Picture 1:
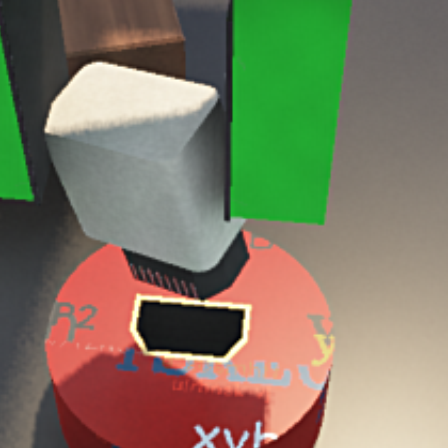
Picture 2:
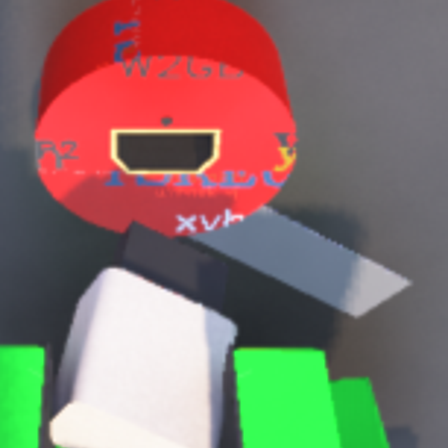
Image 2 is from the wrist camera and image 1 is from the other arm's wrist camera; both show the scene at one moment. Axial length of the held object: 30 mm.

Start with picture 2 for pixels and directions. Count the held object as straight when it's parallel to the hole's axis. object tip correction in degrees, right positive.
-12

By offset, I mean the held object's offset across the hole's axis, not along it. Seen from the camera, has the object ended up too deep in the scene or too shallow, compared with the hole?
Too deep

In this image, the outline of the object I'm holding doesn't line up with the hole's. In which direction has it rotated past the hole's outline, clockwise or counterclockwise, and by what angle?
Clockwise, 23°.
